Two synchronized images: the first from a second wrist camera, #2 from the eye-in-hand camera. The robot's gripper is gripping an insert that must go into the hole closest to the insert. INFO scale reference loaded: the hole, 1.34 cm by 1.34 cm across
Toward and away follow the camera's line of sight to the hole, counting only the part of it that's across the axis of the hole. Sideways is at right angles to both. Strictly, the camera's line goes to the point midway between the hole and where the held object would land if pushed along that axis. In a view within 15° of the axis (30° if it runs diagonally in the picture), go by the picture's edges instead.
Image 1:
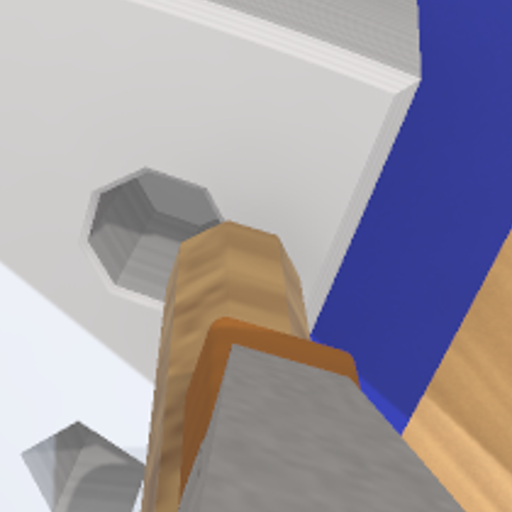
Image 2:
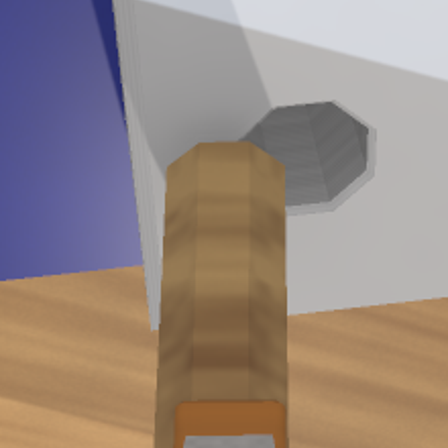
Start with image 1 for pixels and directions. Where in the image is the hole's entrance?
[155, 242]
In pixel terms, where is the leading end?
[233, 282]
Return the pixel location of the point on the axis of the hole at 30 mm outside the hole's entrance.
[66, 421]
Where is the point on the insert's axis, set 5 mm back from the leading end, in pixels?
[233, 304]
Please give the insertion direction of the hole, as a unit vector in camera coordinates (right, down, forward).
[0.17, -0.62, 0.77]
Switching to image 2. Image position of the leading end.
[226, 182]
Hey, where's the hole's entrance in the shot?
[305, 160]
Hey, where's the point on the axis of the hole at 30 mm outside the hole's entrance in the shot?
[356, 373]
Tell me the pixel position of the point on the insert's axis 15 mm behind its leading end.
[224, 298]
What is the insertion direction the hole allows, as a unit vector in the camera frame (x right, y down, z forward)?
[-0.12, -0.74, 0.66]
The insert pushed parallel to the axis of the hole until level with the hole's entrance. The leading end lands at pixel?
[223, 168]
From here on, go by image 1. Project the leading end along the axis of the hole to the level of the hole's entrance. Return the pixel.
[236, 272]
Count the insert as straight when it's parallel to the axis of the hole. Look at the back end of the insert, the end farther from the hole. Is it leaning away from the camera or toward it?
Toward it
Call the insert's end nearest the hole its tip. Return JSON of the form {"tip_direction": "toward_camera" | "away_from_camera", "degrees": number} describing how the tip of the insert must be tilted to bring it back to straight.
{"tip_direction": "toward_camera", "degrees": 8}
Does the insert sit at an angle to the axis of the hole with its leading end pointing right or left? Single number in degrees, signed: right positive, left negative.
-7
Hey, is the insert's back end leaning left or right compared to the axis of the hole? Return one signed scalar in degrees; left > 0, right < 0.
-7
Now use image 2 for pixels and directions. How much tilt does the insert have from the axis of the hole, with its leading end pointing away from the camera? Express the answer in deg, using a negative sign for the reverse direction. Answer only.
-6
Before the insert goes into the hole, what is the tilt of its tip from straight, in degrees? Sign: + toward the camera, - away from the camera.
+6°
